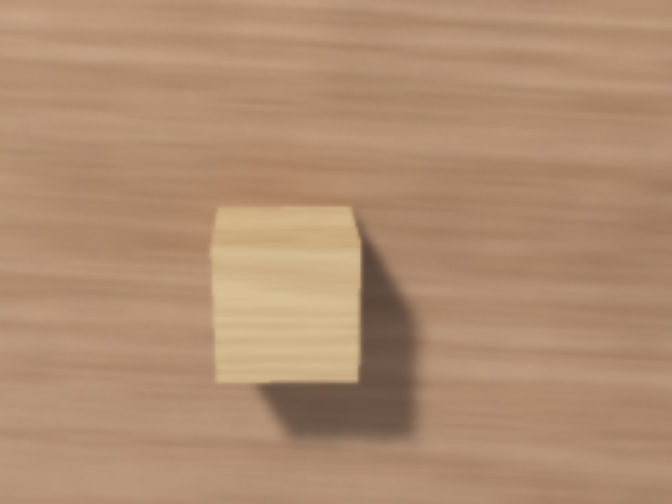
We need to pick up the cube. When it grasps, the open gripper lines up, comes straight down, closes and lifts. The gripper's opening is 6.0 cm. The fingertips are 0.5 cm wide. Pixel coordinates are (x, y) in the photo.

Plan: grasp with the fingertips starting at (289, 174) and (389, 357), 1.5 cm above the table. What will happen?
It slips out as the fingers close.
